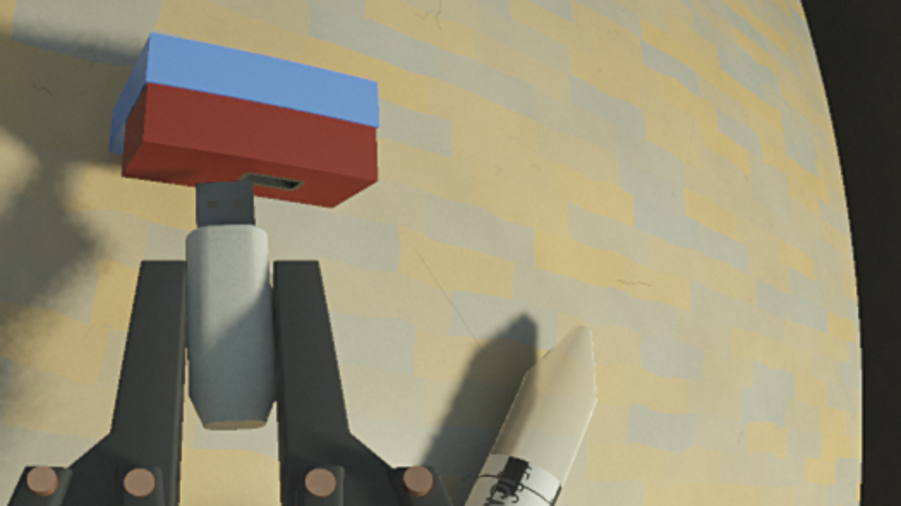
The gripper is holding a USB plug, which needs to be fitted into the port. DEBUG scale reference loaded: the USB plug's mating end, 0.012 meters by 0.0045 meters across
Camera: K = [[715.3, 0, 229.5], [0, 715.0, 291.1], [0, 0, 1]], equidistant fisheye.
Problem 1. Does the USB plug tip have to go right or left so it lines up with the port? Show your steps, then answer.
Tip at (224, 186), port at (271, 181)
Gap along the axis ≈ 5.1 mm
Pushed straight in, it lands at (224, 164)
Its miss has a component of 46.7 px left
Scale that way ≈ 4.56 px/mm
Offset = 46.7 / 4.56 = 10.2 mm
Final answer: right

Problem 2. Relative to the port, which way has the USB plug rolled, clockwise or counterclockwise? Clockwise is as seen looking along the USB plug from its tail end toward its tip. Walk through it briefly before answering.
Across its tip, its midline runs from (195, 187) to (252, 185)
Matched to the port, that would run from (196, 182) to (250, 191)
So it's rolled about 20° counterclockwise
Final answer: counterclockwise

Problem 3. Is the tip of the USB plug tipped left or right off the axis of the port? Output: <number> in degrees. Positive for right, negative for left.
-4

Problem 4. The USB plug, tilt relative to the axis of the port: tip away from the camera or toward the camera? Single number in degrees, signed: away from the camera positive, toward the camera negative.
14

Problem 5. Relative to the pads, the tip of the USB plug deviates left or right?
left

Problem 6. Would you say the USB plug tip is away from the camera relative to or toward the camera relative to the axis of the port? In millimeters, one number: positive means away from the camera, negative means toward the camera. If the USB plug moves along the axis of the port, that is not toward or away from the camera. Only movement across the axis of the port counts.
-9.8

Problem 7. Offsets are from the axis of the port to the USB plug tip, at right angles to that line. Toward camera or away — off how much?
9.8 mm toward the camera.
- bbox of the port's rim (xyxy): [241, 173, 300, 188]
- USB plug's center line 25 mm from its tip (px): (228, 294)
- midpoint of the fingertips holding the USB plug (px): (229, 281)
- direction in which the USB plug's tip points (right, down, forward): [-0.04, -0.91, 0.42]
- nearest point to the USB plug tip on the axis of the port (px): (270, 202)
